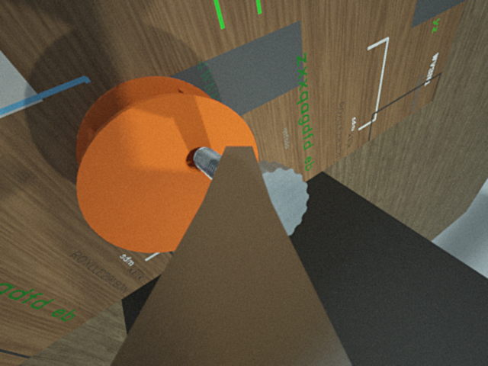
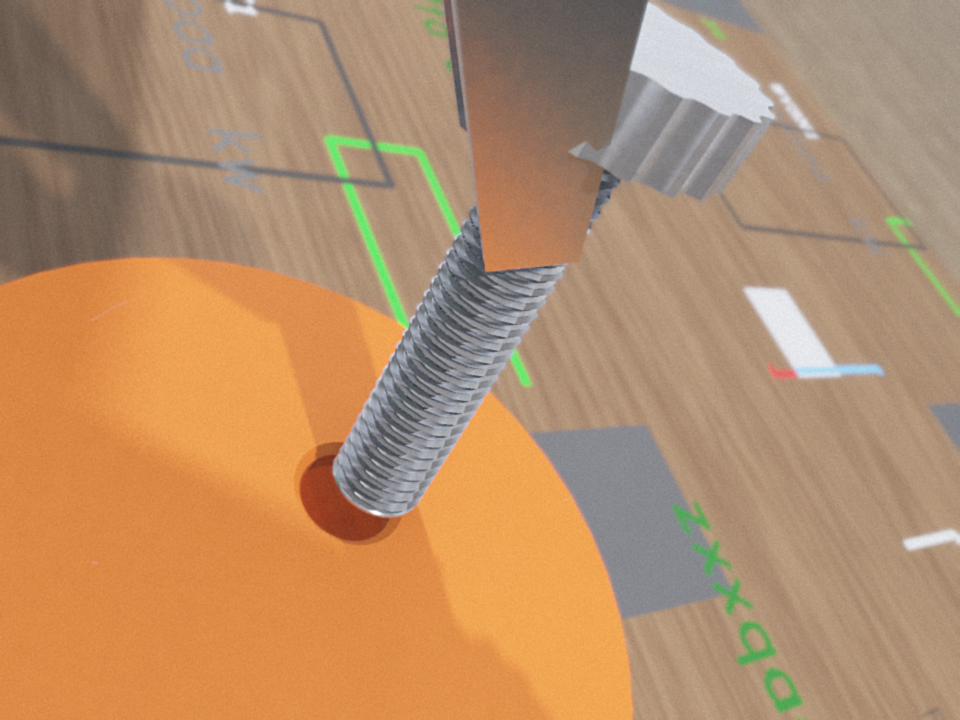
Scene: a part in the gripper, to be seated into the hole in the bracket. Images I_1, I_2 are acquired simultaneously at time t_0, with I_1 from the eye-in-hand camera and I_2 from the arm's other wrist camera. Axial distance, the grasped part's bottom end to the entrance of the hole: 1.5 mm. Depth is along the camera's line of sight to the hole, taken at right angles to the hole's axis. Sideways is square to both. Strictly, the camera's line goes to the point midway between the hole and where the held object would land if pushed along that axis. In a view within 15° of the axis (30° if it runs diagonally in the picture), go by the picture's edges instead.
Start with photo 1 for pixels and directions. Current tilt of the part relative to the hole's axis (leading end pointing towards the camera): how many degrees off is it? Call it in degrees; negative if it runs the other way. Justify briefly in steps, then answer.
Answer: If it were straight, the part would be seen about 35° from end-on
It's seen about 26° from end-on
Its rear end leans 35 - 26 = 9° nearer to the camera, so its leading end points further from the camera
So: -9

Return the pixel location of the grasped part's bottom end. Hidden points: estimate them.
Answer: (204,157)

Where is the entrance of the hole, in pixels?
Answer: (198,160)

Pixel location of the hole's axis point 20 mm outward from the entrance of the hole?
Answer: (209,173)

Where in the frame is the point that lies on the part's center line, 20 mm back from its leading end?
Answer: (215,166)

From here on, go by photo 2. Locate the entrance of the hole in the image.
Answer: (350,491)

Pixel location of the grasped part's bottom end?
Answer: (375,483)

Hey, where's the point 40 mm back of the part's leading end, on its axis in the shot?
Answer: (481,302)

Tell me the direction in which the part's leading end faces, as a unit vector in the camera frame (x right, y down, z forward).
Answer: [-0.44, 0.72, 0.53]

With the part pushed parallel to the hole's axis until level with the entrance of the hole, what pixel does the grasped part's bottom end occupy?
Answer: (371,487)

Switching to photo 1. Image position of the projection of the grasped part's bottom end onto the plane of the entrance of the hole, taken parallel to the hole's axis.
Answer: (203,156)

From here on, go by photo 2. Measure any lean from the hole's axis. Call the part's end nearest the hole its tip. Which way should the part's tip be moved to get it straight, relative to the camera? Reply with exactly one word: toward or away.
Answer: away

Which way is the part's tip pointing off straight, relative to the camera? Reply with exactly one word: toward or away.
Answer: toward

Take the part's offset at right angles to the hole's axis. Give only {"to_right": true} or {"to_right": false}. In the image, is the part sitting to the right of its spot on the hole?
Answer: {"to_right": true}

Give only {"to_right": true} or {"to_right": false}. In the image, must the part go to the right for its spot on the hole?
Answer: {"to_right": false}
